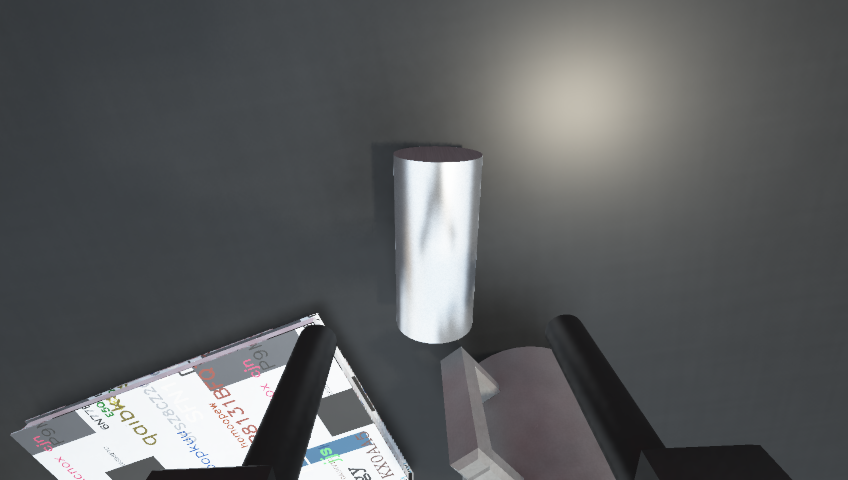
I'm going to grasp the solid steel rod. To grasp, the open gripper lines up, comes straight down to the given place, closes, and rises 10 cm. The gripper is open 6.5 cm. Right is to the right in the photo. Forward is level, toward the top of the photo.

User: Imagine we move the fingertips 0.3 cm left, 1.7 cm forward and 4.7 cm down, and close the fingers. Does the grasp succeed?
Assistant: Yes.

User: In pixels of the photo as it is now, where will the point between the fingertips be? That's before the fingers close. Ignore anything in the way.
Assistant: (427, 228)

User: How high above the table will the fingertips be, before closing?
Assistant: 1.6 cm
